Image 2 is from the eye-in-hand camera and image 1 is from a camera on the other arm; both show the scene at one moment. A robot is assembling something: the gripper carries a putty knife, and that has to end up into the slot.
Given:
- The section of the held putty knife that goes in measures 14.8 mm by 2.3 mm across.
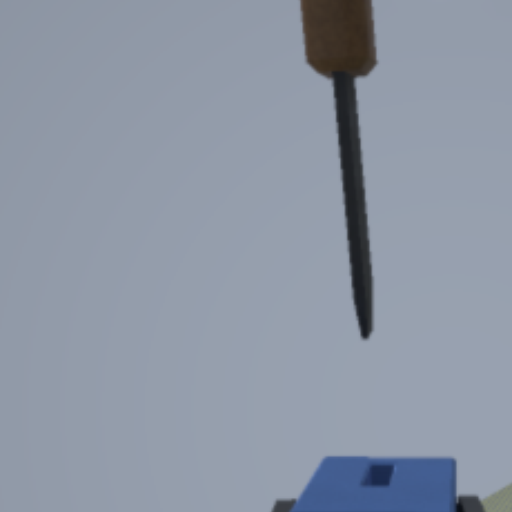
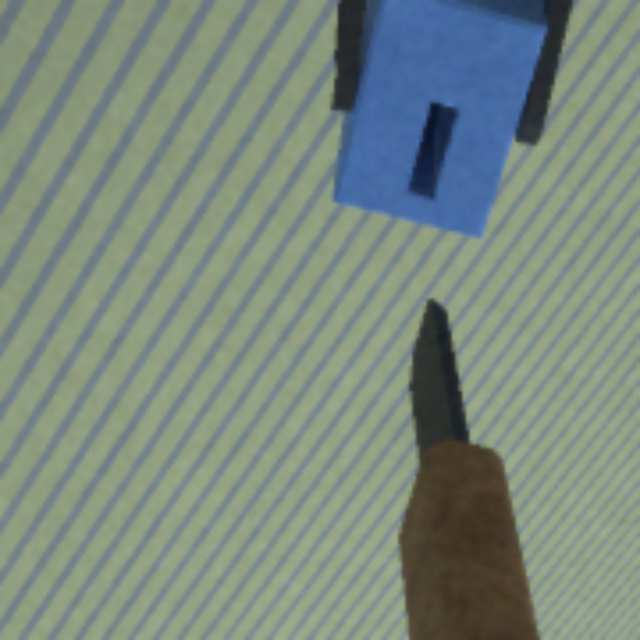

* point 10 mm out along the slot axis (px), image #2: (431, 179)
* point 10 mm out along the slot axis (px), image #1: (378, 419)
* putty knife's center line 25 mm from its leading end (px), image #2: (436, 404)
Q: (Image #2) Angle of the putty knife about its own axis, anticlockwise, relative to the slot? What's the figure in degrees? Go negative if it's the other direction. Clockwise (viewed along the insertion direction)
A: -1
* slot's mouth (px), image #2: (432, 152)
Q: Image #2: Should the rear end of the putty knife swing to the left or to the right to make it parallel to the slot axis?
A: left
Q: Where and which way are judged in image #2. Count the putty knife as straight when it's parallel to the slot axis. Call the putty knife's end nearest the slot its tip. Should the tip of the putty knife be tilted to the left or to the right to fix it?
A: The tip should be tilted to the right.
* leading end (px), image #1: (367, 334)
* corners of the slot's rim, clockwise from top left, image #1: (371, 462), (395, 462), (388, 485), (362, 485)
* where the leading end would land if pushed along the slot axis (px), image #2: (426, 253)
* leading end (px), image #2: (424, 324)
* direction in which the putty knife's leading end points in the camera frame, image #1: [0.07, 0.97, 0.25]
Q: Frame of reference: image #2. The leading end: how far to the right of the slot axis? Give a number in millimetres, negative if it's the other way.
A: -0.5
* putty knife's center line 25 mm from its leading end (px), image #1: (355, 206)
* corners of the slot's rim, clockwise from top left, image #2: (431, 102), (458, 110), (432, 200), (406, 193)
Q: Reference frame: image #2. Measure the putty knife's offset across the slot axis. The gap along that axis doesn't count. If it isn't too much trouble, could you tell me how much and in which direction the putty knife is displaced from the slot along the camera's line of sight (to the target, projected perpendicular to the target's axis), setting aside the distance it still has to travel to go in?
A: 19.3 mm away from the camera
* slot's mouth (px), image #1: (379, 473)
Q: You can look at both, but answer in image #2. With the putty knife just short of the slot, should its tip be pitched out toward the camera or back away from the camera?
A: Out toward the camera
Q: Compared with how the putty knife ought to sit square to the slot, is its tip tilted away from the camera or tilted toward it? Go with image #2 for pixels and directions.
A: Away from the camera
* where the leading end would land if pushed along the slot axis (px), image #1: (368, 450)
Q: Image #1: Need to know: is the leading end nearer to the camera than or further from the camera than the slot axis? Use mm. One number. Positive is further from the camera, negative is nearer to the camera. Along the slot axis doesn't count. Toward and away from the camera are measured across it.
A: 19.2
